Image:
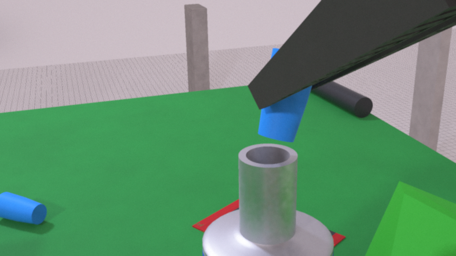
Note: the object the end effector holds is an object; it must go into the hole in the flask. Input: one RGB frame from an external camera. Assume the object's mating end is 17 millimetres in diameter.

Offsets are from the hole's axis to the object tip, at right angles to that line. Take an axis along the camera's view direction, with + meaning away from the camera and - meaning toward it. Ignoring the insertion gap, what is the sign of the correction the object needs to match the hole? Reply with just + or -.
+
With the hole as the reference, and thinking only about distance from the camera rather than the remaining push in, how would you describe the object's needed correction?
Further from the camera
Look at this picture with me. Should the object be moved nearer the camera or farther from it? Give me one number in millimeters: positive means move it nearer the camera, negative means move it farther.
-2.7 mm
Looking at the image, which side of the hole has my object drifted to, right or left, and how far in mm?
Right, 3.0 mm
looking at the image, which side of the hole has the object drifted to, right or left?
right
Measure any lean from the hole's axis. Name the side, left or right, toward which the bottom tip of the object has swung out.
left
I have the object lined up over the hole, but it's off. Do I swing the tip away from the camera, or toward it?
Away from the camera.
